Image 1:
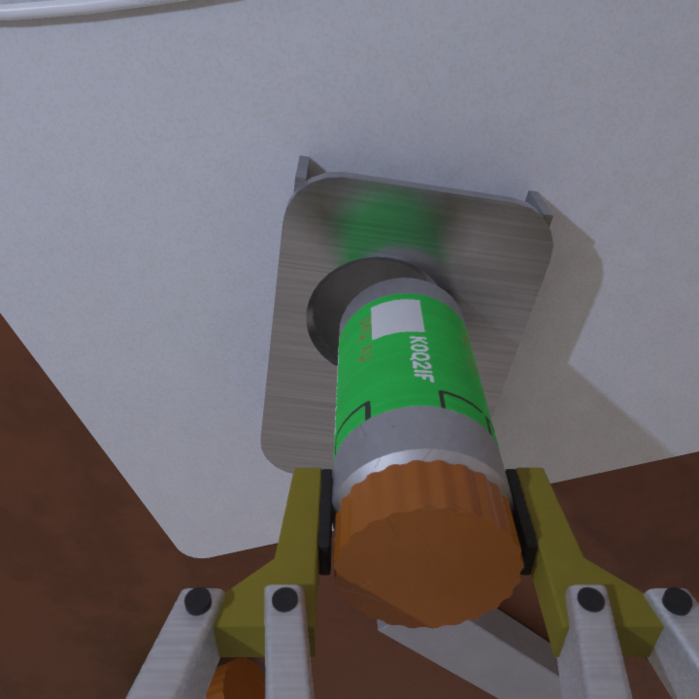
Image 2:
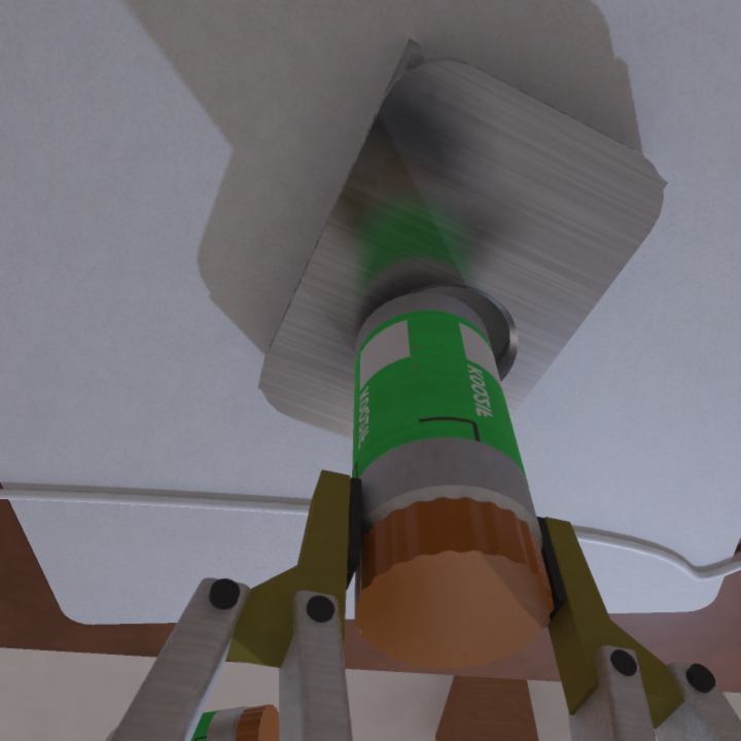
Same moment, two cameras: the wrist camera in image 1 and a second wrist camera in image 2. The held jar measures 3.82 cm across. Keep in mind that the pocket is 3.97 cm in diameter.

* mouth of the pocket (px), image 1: (376, 320)
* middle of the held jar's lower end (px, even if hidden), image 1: (401, 330)
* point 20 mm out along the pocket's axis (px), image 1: (378, 357)
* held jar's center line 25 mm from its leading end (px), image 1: (406, 378)
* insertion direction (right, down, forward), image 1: [0.00, -0.56, 0.83]
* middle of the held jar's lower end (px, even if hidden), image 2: (421, 346)
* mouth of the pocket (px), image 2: (443, 349)
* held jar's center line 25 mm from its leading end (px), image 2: (428, 401)
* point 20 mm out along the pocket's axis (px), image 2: (450, 389)
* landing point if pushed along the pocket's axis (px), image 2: (420, 339)
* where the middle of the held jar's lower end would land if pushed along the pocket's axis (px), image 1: (400, 323)
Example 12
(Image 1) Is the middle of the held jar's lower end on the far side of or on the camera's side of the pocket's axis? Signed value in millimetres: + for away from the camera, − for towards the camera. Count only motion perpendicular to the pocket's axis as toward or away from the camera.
2
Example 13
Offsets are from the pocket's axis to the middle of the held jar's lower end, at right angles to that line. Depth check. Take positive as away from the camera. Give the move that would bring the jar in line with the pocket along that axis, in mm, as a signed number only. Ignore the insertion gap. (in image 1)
-2
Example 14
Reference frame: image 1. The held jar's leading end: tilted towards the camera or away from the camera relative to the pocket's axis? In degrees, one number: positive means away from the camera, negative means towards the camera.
1
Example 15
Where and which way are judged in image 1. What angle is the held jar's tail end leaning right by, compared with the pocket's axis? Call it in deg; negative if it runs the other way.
0
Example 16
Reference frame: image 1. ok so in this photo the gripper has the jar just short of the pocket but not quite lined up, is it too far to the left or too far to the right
too far to the right
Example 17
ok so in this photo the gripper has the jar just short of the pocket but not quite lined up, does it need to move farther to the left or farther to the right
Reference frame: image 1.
farther to the left
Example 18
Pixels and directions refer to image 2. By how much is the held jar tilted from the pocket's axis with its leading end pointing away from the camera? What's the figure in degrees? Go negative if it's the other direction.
-1
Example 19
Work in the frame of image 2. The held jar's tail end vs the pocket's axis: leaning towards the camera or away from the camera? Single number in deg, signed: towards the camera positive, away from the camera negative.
-1
